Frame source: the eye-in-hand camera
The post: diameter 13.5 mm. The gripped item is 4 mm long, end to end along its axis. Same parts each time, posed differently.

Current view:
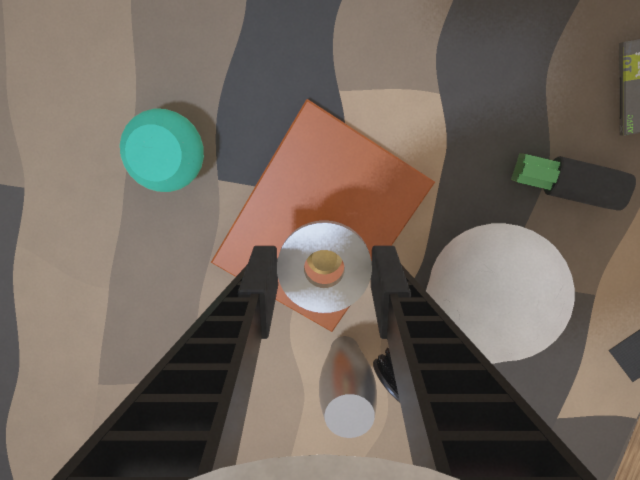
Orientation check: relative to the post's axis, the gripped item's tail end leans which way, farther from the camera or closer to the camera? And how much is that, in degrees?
farther, 1°
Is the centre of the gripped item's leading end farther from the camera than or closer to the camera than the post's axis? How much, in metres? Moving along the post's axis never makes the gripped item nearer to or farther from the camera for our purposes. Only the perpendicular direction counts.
0.0000 m
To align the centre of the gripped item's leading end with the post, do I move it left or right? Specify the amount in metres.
0.0000 m
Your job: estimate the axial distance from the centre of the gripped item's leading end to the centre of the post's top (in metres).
0.0076 m

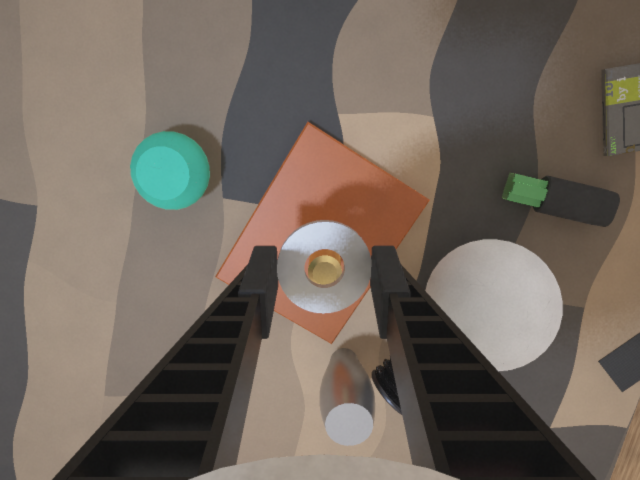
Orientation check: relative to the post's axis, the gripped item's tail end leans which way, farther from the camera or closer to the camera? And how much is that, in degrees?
0°
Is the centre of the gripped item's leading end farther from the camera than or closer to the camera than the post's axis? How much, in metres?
closer, 0.0077 m
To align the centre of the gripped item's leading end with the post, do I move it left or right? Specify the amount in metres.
right, 0.0003 m
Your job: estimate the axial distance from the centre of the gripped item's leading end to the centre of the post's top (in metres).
0.0152 m

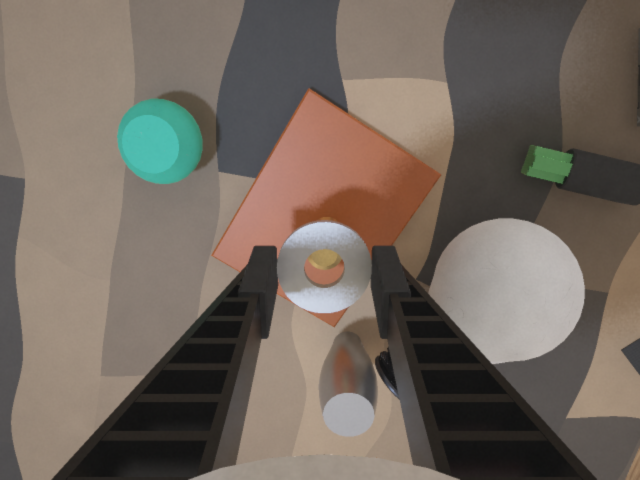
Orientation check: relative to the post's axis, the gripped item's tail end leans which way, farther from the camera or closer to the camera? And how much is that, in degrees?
closer, 3°
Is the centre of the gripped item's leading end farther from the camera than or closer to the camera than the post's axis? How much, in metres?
farther, 0.0030 m
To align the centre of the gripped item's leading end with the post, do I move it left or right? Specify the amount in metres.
left, 0.0004 m
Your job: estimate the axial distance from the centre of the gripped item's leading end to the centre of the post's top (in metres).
0.0036 m

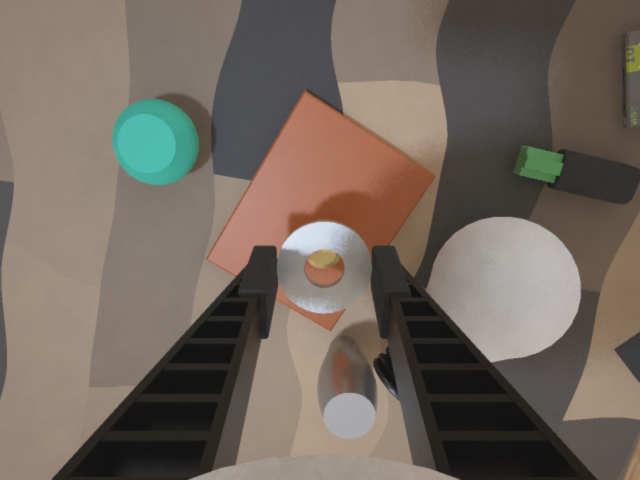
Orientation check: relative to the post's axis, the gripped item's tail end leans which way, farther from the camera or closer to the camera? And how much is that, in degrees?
closer, 1°
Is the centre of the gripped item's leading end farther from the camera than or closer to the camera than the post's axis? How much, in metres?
farther, 0.0041 m
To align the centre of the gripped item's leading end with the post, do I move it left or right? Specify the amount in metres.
left, 0.0005 m
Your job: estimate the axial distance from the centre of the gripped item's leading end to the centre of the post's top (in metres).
0.0027 m

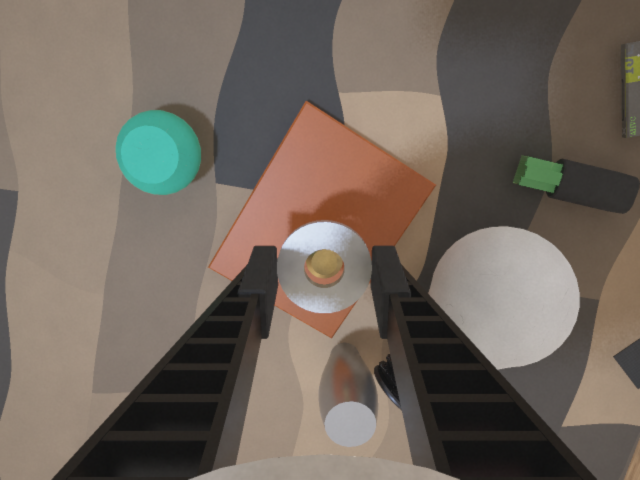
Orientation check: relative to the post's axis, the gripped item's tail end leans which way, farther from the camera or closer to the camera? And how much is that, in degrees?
0°
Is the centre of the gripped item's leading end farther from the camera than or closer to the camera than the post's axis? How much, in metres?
0.0000 m
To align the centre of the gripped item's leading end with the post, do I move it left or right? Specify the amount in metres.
0.0000 m
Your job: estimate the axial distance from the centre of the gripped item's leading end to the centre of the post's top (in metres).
0.0036 m

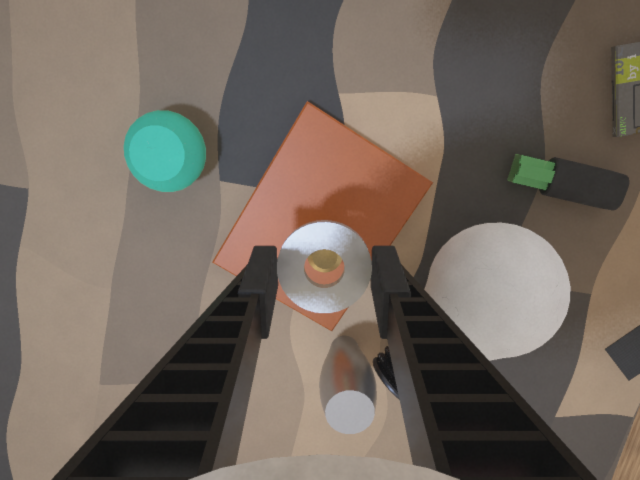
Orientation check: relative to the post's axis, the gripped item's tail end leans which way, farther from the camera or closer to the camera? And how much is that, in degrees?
0°
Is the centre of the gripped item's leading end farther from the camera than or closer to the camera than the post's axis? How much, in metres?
0.0000 m
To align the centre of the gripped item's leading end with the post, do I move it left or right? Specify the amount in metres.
right, 0.0002 m
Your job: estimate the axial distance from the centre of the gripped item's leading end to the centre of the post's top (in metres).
0.0108 m

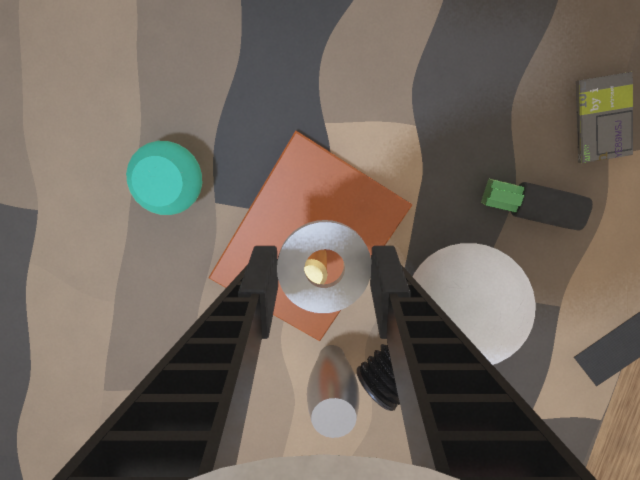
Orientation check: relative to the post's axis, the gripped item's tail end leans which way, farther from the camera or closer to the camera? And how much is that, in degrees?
0°
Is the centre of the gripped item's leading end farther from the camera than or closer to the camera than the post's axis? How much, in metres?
closer, 0.0128 m
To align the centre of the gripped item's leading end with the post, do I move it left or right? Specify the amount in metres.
left, 0.0047 m
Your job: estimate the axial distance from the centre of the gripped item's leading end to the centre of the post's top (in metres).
0.0252 m

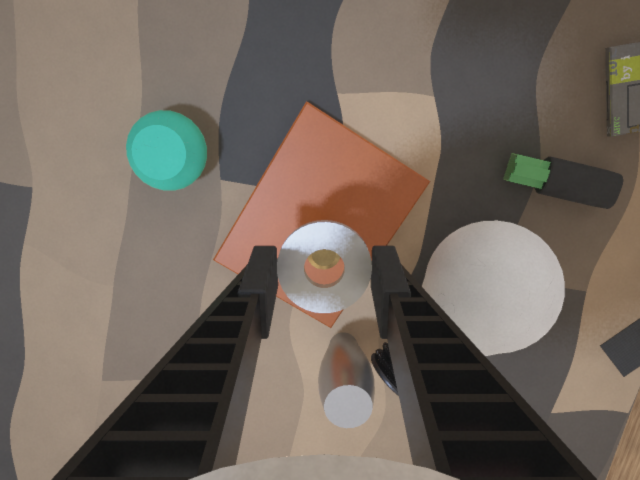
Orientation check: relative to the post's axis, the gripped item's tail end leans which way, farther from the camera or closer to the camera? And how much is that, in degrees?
0°
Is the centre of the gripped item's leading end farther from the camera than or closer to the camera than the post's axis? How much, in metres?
farther, 0.0001 m
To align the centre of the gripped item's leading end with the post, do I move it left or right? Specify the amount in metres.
left, 0.0002 m
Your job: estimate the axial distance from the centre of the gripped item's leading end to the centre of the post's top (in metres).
0.0144 m
